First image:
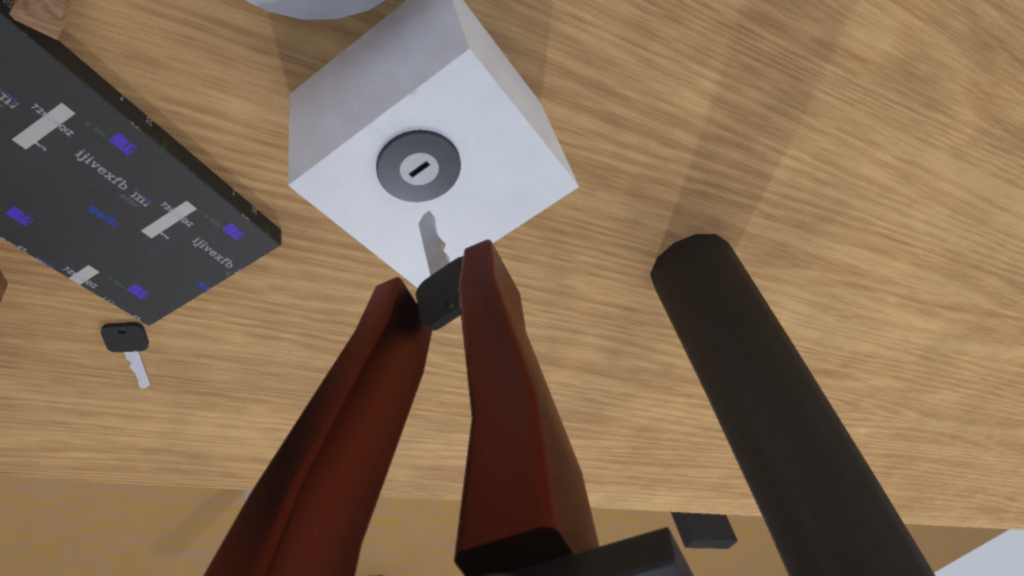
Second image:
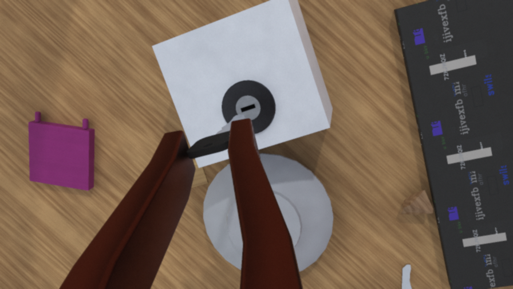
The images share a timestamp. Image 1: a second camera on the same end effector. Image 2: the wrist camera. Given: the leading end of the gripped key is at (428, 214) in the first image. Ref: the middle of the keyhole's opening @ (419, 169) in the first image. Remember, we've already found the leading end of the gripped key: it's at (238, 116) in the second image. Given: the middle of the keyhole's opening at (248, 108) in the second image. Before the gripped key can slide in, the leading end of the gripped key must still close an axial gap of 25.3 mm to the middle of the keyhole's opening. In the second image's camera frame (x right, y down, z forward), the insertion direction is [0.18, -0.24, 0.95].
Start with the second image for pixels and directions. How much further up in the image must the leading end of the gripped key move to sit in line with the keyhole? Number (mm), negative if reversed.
0.0
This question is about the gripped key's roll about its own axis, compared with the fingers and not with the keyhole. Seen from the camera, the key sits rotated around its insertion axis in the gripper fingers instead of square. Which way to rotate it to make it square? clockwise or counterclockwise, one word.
clockwise
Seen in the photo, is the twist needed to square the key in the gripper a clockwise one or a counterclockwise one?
It's a clockwise twist.
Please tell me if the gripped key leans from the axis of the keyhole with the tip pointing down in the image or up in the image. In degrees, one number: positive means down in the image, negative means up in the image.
-5
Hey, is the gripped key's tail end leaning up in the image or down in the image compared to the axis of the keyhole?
down
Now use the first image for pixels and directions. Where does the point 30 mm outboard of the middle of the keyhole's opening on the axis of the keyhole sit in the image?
(430, 222)
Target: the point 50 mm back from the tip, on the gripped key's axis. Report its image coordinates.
(453, 311)
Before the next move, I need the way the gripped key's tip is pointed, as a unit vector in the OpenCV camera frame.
[-0.23, -0.62, 0.75]
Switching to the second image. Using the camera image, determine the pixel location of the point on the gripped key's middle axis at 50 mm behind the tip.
(207, 150)
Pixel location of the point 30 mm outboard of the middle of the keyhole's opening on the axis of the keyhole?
(236, 118)
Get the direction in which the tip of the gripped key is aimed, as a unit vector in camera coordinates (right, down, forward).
[0.22, -0.33, 0.92]
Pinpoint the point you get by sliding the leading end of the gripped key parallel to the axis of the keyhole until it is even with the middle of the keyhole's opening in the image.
(248, 108)
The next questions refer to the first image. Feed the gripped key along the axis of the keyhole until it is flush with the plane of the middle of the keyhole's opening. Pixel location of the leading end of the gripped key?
(419, 169)
